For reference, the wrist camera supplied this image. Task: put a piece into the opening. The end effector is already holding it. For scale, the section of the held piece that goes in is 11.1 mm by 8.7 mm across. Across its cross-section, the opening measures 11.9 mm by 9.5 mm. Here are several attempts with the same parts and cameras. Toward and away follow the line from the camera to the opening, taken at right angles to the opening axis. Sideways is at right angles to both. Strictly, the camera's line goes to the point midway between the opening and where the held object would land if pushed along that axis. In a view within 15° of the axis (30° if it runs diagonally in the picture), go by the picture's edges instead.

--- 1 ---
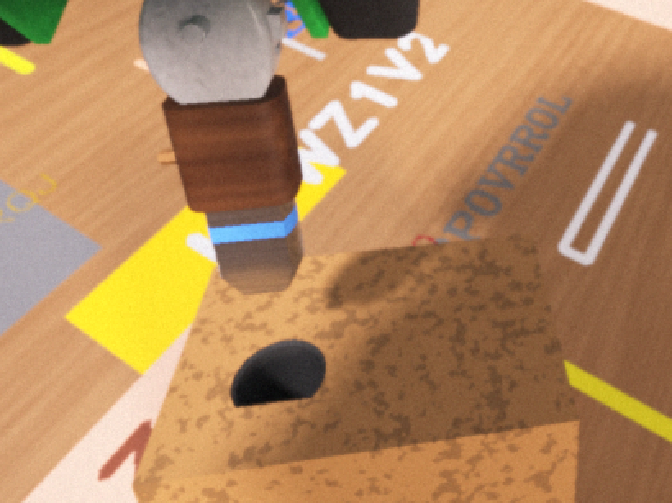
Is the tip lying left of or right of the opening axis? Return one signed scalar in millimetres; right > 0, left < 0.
+1.0
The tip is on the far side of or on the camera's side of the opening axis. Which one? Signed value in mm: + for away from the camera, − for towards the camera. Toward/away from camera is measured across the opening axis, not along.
+3.2

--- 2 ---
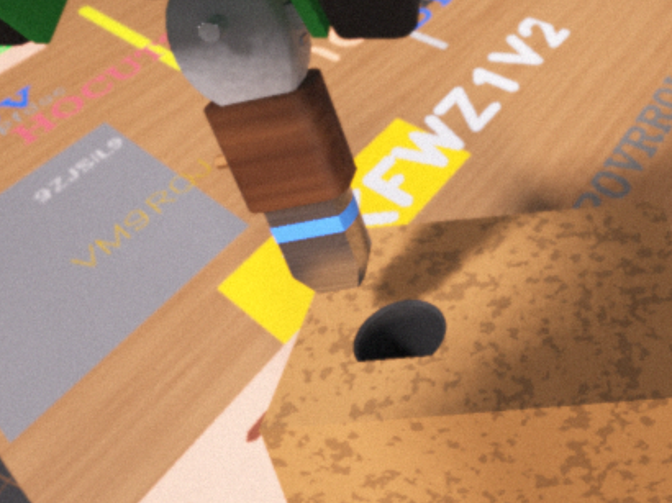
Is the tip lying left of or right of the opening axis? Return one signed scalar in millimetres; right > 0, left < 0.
-5.6
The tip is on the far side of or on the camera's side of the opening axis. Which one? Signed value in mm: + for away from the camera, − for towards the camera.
+4.3

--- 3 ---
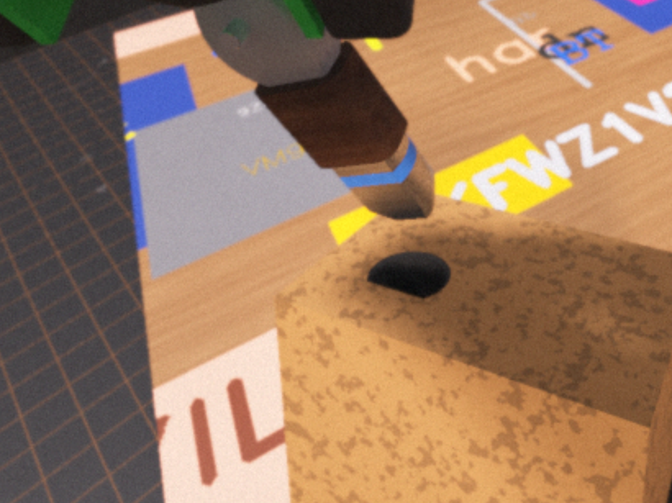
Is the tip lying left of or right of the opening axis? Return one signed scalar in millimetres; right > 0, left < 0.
+1.0
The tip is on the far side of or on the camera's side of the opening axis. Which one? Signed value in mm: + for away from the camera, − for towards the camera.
-1.2

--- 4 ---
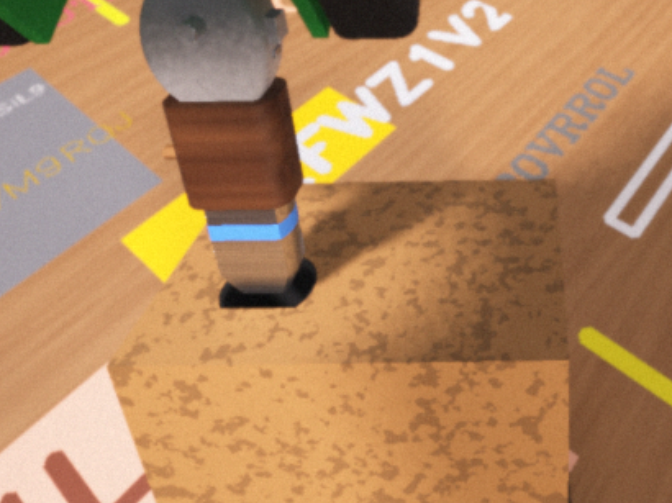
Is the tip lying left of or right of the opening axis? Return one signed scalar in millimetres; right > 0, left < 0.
0.0
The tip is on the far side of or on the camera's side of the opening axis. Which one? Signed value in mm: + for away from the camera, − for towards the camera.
0.0

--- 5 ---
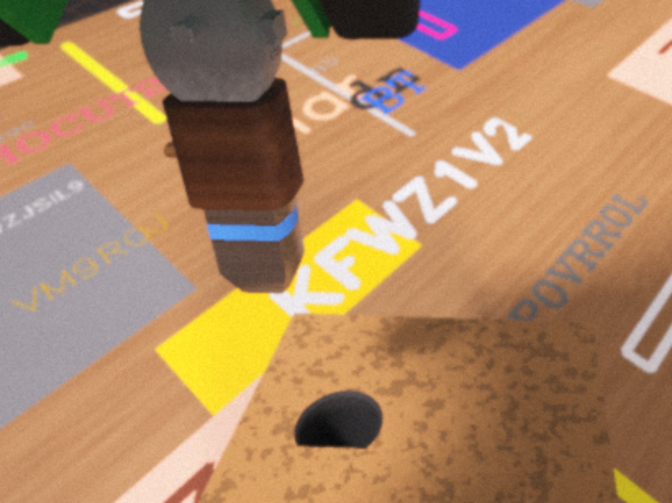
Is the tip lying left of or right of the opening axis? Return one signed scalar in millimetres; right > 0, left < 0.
-8.6

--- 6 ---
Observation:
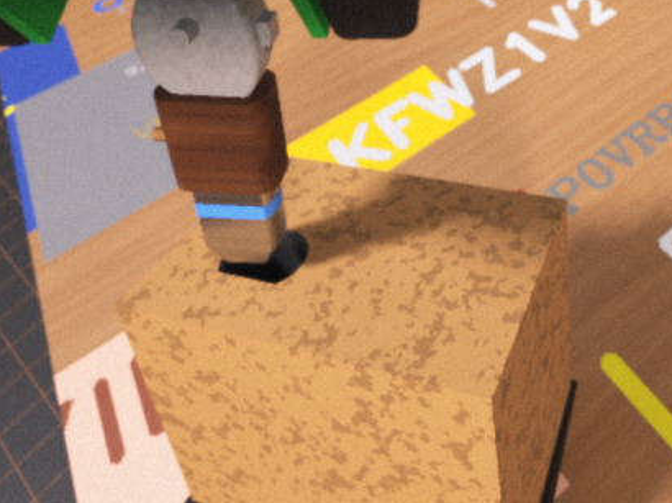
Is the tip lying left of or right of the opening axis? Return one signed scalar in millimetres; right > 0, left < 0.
-1.4
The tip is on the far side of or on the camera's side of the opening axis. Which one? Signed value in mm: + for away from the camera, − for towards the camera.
-0.8

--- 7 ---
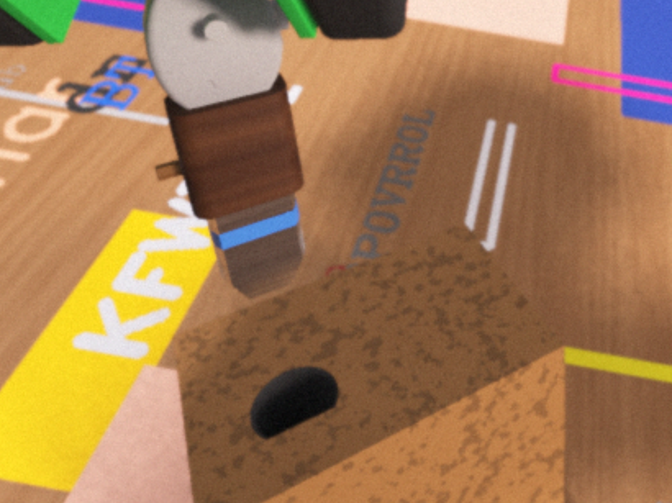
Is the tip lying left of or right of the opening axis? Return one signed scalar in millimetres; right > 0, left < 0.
0.0
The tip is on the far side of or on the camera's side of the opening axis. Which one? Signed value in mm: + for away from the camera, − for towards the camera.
-0.3

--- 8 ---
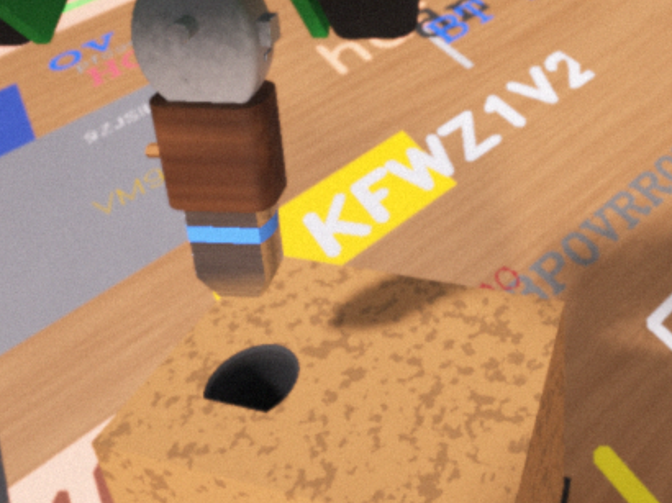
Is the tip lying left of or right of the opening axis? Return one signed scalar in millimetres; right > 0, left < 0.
+1.8
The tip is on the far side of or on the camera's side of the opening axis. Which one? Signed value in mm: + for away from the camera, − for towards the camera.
+1.6
